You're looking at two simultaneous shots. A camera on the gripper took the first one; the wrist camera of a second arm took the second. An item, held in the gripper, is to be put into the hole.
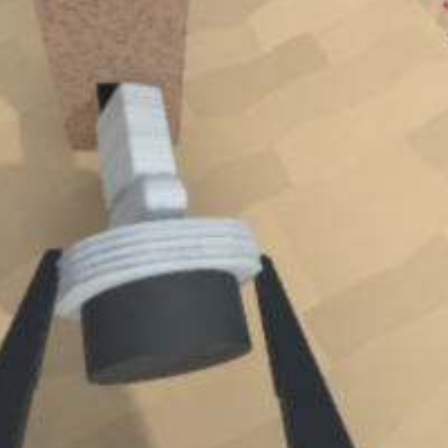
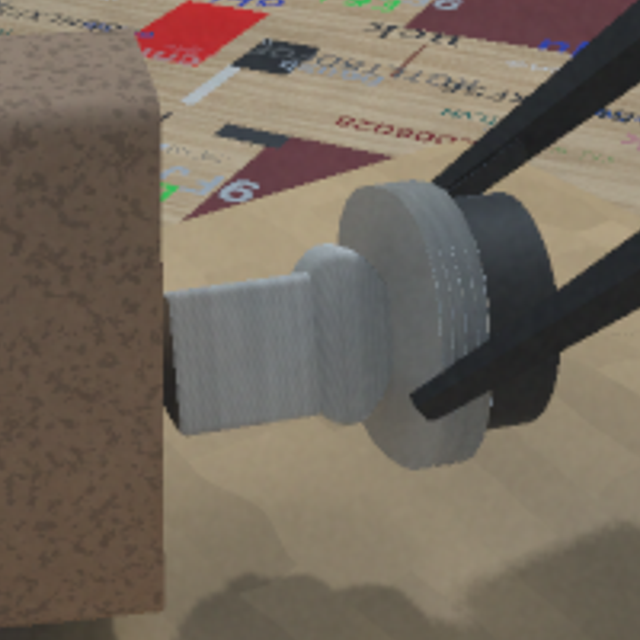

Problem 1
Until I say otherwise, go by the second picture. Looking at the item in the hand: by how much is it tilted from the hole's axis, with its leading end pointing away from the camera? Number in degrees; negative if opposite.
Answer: -6
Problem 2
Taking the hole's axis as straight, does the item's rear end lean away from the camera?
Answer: yes
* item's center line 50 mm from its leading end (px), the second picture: (417, 322)
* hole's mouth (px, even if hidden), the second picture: (148, 398)
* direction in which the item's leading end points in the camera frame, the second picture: [-0.97, 0.14, -0.20]
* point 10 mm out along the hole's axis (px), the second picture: (201, 393)
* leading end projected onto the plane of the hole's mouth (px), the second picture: (146, 361)
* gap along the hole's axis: 3.7 mm
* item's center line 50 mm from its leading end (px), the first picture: (156, 280)
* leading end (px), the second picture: (166, 359)
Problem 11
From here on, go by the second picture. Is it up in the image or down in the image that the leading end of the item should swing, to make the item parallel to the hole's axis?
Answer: up
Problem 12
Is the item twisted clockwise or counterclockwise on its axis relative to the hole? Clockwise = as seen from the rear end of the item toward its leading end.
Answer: clockwise
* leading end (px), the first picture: (128, 103)
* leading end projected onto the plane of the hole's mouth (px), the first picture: (128, 92)
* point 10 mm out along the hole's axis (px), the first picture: (122, 133)
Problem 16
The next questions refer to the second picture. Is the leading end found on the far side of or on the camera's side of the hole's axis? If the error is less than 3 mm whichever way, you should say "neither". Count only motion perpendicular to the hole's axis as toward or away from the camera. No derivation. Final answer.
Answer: neither
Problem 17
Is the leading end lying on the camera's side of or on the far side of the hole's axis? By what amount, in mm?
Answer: camera's side, 1.9 mm
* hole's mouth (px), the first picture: (121, 102)
